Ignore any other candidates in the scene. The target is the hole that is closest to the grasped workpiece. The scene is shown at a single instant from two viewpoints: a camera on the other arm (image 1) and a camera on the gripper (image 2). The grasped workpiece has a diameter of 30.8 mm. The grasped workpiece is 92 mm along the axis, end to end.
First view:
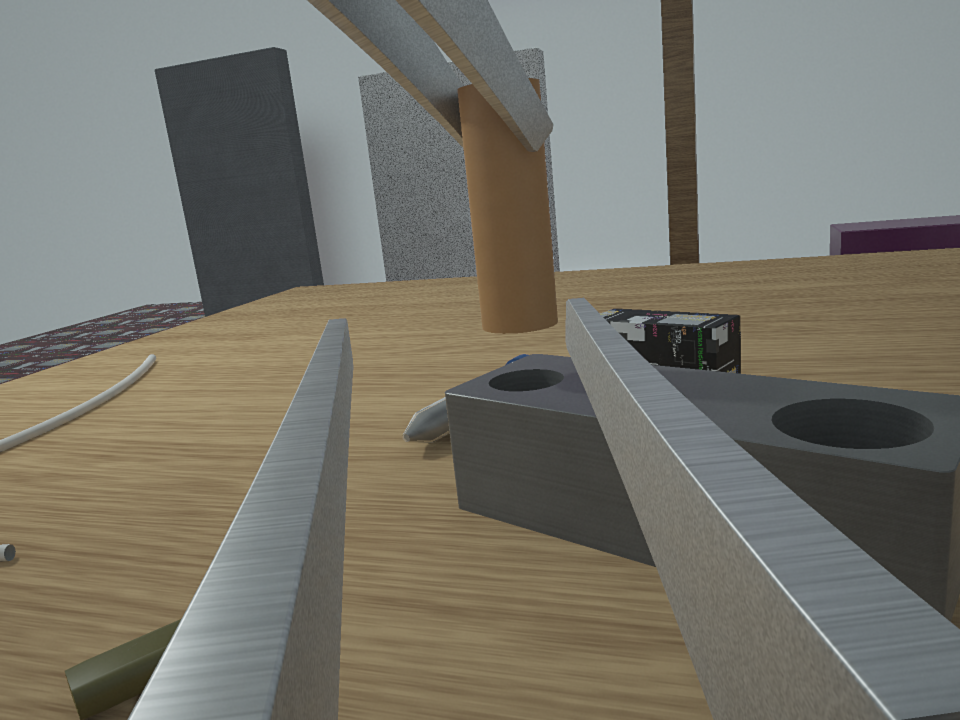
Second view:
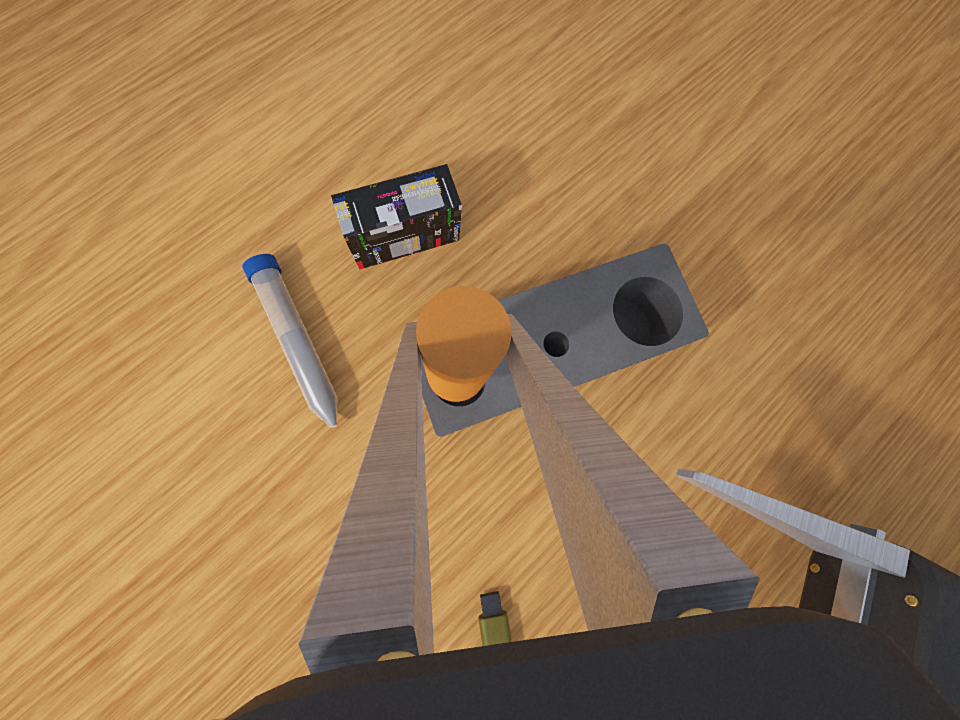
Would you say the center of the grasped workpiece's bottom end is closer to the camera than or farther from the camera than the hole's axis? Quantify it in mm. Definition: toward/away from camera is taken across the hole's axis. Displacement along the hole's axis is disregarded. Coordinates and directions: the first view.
farther, 2.4 mm
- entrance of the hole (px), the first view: [526, 379]
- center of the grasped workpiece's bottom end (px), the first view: [520, 324]
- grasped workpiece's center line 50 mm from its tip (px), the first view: [508, 199]
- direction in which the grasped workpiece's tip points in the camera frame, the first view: [0.10, 0.96, 0.25]
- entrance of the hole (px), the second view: [459, 379]
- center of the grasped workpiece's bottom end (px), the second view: [456, 372]
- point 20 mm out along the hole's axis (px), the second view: [460, 374]
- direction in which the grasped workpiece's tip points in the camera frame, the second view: [-0.06, 0.18, 0.98]
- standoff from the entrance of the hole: 22.7 mm
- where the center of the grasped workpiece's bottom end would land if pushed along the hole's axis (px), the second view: [455, 377]
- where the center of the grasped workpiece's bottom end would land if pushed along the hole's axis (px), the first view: [524, 378]
